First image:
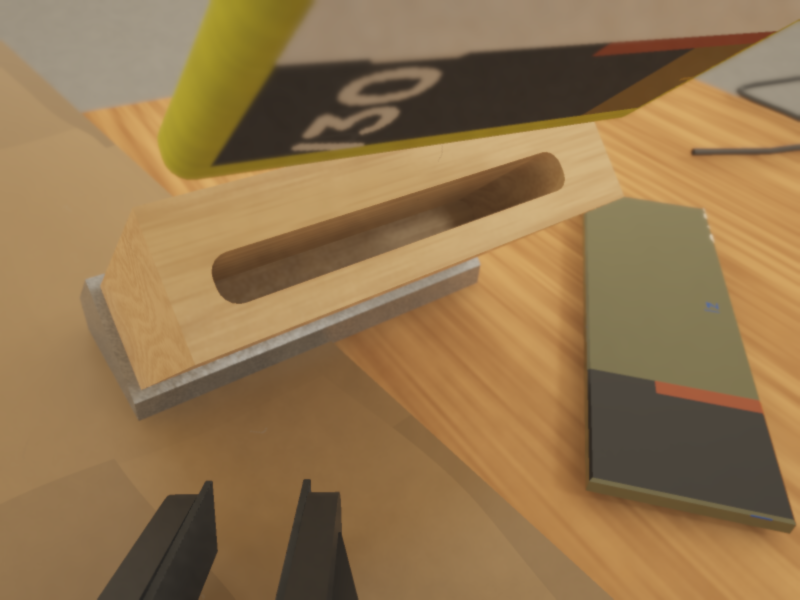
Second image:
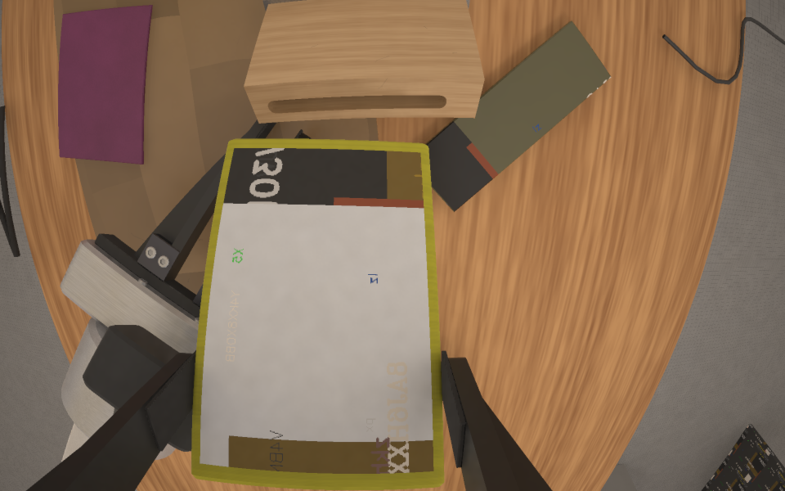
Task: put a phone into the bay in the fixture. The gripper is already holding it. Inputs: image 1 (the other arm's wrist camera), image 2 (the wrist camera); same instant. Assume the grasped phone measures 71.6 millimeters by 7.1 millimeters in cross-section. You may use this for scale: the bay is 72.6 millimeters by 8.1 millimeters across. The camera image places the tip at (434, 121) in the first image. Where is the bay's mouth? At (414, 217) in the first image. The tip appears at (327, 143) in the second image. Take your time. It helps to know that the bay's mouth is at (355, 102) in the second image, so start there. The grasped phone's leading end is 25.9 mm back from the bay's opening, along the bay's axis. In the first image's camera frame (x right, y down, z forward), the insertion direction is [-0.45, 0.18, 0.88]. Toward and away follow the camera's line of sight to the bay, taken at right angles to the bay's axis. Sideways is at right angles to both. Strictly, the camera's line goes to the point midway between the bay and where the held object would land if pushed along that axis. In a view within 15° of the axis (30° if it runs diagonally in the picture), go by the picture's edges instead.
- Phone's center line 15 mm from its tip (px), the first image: (503, 66)
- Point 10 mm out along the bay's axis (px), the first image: (445, 199)
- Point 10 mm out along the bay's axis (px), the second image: (355, 121)
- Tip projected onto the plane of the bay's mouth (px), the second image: (332, 90)
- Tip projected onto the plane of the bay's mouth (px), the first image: (354, 185)
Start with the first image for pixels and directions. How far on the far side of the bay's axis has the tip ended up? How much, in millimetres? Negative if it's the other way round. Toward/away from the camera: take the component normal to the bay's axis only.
-6.5
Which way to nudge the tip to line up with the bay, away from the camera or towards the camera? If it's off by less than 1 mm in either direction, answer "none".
Away
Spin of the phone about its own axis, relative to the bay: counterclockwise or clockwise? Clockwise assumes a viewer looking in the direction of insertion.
Clockwise
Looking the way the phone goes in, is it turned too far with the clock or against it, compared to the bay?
With it
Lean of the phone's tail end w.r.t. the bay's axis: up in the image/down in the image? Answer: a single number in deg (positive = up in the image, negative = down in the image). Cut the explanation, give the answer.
0
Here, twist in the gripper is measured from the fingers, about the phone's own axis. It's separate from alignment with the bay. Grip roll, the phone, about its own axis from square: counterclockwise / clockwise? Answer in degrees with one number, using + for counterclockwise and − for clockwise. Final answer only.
-6
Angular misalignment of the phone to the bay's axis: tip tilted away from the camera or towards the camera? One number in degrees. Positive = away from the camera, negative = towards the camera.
0
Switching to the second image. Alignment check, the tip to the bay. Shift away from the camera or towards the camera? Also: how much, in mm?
6.8 mm away
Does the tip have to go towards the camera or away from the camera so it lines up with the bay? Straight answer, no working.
Away
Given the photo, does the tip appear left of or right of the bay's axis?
Left
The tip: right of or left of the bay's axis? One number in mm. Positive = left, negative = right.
9.8
